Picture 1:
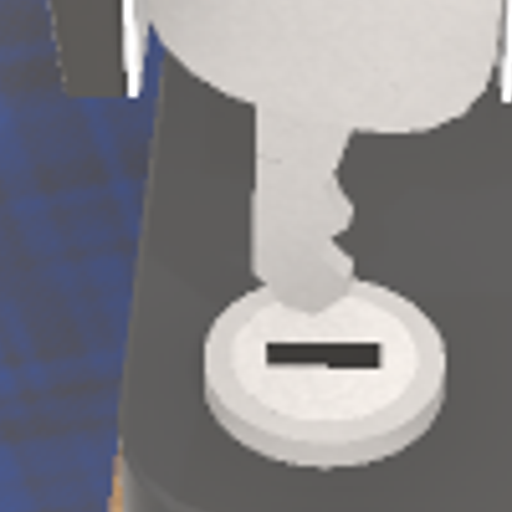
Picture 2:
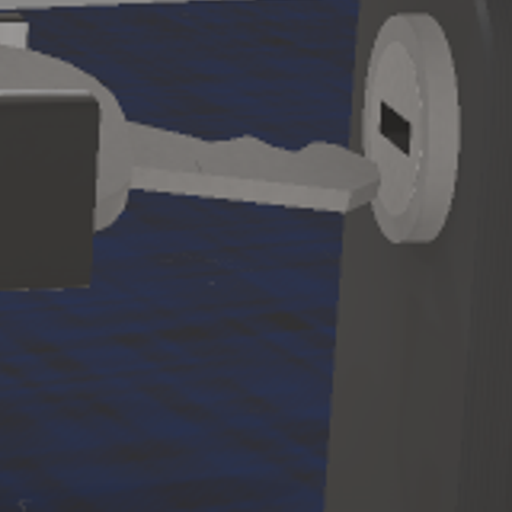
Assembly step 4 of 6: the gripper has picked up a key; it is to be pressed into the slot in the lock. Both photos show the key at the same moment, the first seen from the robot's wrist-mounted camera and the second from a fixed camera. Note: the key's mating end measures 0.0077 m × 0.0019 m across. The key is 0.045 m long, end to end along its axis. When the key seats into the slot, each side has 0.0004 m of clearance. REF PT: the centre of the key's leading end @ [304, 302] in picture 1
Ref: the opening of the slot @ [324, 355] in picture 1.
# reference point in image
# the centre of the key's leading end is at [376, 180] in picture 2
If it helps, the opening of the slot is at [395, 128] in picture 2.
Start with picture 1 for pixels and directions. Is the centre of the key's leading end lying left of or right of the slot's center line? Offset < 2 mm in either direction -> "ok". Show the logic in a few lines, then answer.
Tip at [304, 302], slot at [324, 355]
Gap along the axis ≈ 1.7 mm
Pushed straight in, it lands at [304, 320]
Its miss has a component of 19.8 px left
Scale that way ≈ 13.39 px/mm
Offset = 19.8 / 13.39 = 1.5 mm
So: ok
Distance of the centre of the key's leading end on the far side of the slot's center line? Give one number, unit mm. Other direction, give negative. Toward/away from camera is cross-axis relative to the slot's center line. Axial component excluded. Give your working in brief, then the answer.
Picture 1: tip at [304, 302], slot at [324, 355]
Picture 2: tip at [376, 180], slot at [395, 128]
Let g be the gap along the axis, d the offset away from picture 1's camera, and s the offset to the right in picture 1
s ≈ -1.5 mm
In picture 1 it looks 3.9 mm out along the axis: 0.73 g + 0.68 d = 3.9
In picture 2 it looks 4.1 mm across the axis (down is positive): 0.97 d - 0.23 s = 4.1
Solving: g = 1.7 mm, d = 3.9 mm
So: 3.9
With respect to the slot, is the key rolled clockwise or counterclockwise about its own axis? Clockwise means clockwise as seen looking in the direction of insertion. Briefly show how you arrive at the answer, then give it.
Across its tip, its midline runs from [289, 298] to [319, 306]
Matched to the slot, that would run from [289, 302] to [319, 303]
So it's rolled about 17° clockwise
So: clockwise
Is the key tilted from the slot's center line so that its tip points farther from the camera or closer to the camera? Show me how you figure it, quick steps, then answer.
If it were straight, the key would be seen about 49° from end-on
It's seen about 42° from end-on
Its back end leans 49 - 42 = 7° closer to the camera, so its tip points farther from the camera
So: farther
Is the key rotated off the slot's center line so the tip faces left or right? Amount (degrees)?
2° left
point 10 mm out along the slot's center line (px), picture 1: [325, 250]
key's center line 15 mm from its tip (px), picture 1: [311, 159]
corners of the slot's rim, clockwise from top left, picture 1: [267, 341], [380, 343], [381, 368], [266, 366]
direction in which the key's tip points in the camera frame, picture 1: [0.00, 0.77, 0.64]
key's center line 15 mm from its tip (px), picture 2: [190, 159]
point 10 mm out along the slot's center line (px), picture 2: [272, 129]
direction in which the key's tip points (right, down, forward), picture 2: [0.93, 0.16, 0.33]
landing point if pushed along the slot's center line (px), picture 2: [397, 180]
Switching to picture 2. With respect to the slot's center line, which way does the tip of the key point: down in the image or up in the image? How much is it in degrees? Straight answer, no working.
7° down
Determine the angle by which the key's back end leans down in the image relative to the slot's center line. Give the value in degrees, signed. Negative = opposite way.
-7
